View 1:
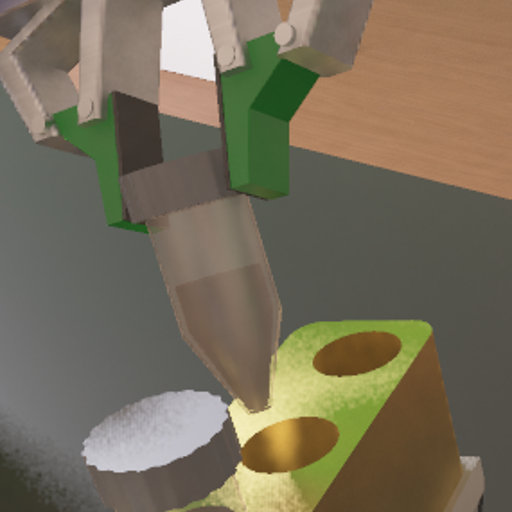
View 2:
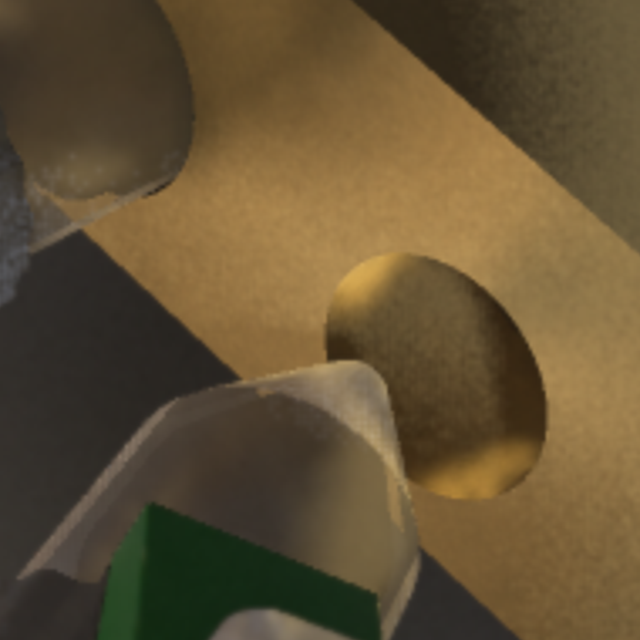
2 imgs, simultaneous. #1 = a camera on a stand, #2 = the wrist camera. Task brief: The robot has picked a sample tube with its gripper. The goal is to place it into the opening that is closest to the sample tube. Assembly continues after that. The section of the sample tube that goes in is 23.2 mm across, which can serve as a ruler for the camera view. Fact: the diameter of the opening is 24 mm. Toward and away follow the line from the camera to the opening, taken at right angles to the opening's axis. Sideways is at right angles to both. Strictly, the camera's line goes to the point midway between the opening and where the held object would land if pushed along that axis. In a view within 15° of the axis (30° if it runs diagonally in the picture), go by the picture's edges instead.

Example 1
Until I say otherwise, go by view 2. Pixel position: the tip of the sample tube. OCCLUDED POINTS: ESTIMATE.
[354, 391]
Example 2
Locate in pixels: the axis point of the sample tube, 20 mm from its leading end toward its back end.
[271, 520]
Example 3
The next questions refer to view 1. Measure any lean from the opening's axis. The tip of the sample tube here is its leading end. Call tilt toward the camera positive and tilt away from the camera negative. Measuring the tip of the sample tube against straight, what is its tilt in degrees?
+20°
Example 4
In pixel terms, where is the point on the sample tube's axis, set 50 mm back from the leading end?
[193, 196]
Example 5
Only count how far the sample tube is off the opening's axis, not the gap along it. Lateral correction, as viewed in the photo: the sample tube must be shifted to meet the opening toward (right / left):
Right
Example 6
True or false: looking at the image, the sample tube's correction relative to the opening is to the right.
True
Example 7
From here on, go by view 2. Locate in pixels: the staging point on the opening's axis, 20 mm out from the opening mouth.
[290, 487]
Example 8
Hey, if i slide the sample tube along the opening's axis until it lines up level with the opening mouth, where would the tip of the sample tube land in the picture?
[429, 337]
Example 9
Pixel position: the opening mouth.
[432, 380]
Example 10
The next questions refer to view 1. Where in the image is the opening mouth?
[289, 444]
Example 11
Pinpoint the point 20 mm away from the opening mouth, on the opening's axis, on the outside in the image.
[267, 371]
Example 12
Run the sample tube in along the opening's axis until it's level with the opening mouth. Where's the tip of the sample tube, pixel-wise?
[271, 449]
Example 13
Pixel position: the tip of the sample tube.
[259, 410]
